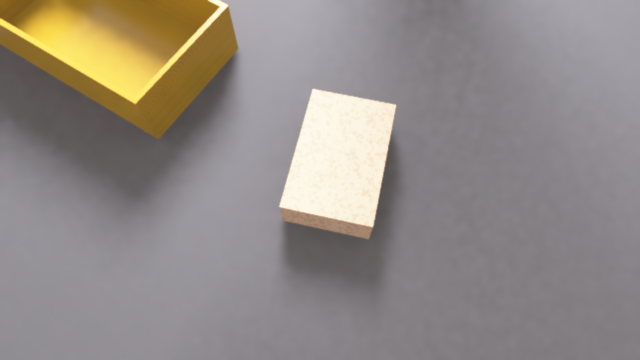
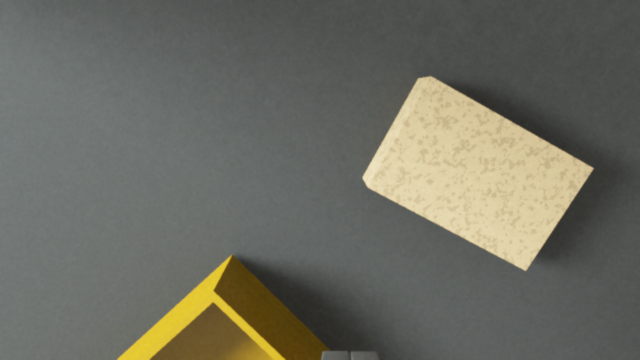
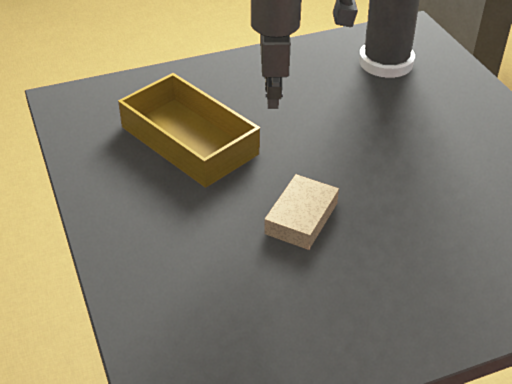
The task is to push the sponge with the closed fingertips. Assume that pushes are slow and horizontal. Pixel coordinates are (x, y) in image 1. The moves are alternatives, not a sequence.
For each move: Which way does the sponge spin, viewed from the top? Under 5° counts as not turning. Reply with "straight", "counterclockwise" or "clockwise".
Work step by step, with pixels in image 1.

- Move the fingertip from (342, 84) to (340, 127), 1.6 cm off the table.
Center of mass: (339, 161)
The line of the push goes through the center of mass.
That leaves almost no lever to turn it.
Answer: straight

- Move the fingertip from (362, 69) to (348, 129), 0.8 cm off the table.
Center of mass: (339, 161)
The line of the push goes through the center of mass.
That leaves almost no lever to turn it.
Answer: straight

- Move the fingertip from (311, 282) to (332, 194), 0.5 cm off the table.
Center of mass: (339, 161)
Looking along the push, its line passes 0.1 cm left of the center of mass.
That leaves almost no lever to turn it.
Answer: straight
